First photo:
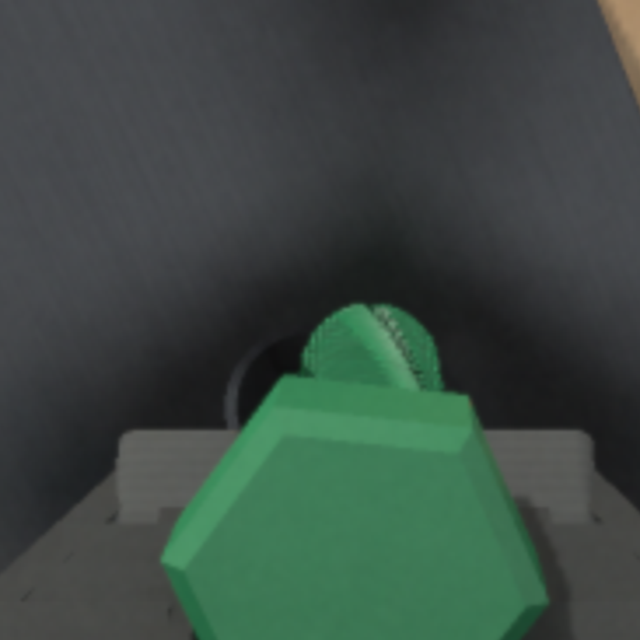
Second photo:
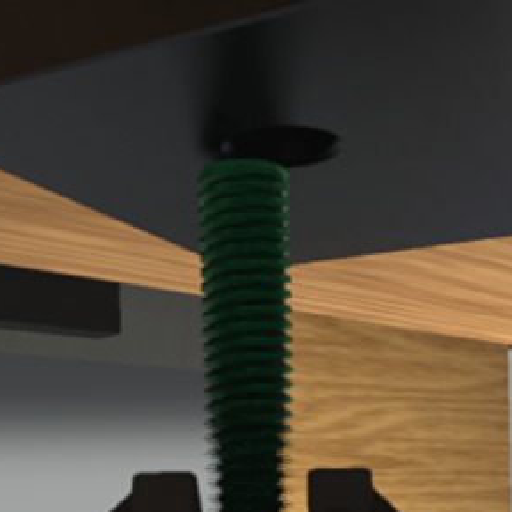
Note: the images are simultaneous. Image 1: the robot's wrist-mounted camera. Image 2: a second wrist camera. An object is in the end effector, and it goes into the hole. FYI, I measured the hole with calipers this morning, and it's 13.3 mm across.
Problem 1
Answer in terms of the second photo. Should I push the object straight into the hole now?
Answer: Not yet. Shift the object 5 mm right and 4 mm to the near side. Then slide it straight in.
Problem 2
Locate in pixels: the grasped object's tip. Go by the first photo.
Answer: [370, 369]
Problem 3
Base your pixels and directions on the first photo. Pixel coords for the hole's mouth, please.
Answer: [311, 409]
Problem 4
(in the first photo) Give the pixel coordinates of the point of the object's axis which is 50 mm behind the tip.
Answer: [359, 526]
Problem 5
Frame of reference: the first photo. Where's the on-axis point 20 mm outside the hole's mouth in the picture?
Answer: [300, 464]
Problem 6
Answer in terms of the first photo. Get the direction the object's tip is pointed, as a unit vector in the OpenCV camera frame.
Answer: [0.00, -0.25, 0.97]
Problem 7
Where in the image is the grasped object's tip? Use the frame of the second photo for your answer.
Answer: [243, 172]
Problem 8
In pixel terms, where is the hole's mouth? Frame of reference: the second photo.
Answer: [283, 147]
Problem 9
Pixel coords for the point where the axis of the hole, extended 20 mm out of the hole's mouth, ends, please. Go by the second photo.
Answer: [286, 309]
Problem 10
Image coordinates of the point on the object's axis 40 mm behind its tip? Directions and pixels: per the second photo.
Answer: [250, 485]
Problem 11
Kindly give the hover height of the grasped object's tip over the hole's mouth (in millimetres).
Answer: 2 mm
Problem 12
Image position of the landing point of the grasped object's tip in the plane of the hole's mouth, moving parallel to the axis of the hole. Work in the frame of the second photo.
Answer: [242, 160]
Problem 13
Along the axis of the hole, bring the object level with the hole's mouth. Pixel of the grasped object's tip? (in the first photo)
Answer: [371, 365]
